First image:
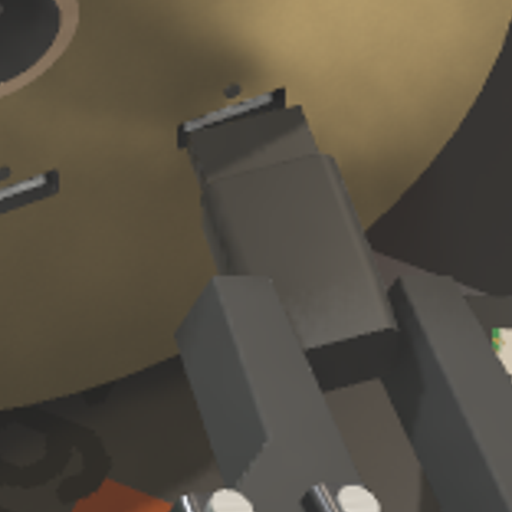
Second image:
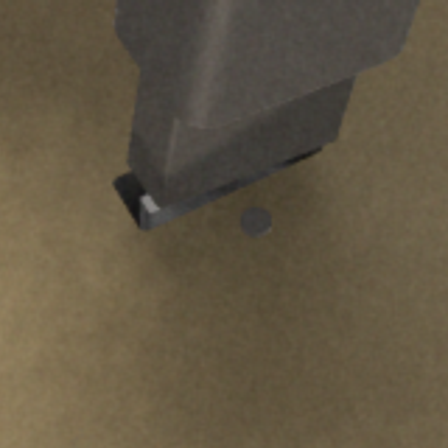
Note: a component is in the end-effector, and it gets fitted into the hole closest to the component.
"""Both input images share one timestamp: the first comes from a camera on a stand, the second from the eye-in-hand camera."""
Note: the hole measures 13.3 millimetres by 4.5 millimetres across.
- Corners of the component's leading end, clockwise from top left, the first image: (186, 131), (300, 102), (300, 125), (187, 154)
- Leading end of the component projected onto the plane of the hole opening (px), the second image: (229, 184)
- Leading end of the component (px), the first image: (243, 128)

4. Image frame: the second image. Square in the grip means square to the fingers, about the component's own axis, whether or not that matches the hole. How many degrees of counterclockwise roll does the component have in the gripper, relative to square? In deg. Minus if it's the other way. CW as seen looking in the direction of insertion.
28
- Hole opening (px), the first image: (231, 118)

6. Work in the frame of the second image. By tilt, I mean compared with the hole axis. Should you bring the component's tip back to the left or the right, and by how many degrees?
The right, 6°

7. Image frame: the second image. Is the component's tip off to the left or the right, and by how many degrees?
The left, 6°
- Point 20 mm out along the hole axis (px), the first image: (310, 250)

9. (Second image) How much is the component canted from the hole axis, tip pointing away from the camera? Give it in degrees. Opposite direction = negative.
-6

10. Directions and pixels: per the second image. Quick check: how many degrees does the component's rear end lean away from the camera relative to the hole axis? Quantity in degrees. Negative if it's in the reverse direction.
6
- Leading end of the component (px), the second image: (232, 152)
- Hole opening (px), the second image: (218, 164)
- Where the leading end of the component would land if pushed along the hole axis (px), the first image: (232, 109)
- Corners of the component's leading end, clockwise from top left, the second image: (123, 162), (302, 94), (338, 142), (158, 213)
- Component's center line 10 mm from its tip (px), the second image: (263, 20)

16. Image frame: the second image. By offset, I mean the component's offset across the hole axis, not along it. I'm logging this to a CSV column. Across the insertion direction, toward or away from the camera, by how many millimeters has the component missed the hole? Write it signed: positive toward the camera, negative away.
1

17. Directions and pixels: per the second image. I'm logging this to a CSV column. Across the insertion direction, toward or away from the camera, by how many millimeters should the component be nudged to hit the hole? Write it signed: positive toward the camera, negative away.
-1

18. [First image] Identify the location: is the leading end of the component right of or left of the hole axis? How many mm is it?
Right, 1 mm
